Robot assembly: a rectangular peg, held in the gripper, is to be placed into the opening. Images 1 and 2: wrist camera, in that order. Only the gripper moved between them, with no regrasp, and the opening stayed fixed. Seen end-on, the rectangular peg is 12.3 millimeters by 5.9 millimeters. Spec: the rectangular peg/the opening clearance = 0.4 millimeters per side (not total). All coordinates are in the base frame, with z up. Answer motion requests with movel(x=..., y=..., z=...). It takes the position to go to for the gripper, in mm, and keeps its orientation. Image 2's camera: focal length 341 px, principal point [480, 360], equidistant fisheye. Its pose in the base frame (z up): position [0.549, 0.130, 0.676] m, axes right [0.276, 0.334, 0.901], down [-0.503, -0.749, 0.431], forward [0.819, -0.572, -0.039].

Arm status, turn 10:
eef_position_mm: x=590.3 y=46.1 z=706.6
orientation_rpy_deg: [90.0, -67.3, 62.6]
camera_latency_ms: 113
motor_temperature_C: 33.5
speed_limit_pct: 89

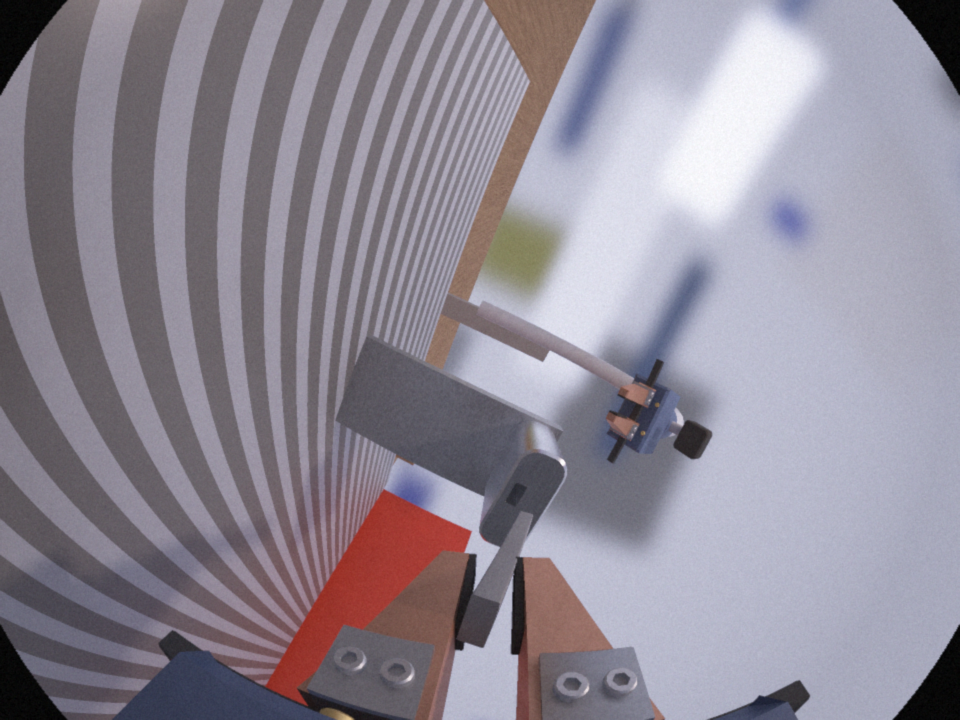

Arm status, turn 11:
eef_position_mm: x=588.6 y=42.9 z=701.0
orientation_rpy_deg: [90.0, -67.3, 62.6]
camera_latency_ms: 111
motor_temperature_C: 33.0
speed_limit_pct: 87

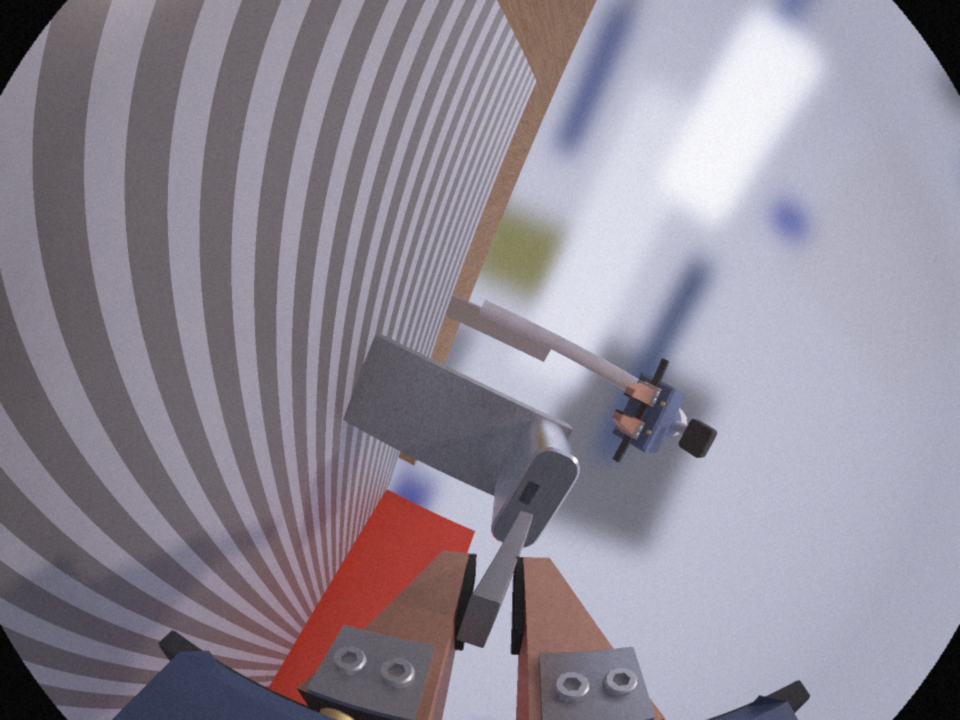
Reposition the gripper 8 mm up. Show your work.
Now at x=588.6 y=42.9 z=701.0
Move by x=0.0 y=0.0 z=8.0
x: 588.6 + 0.0 = 588.6
y: 42.9 + 0.0 = 42.9
z: 701.0 + 8.0 = 709.0
Answer: movel(x=588.6, y=42.9, z=709.0)
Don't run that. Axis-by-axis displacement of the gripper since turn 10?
x=-1.7 y=-3.2 z=-5.6
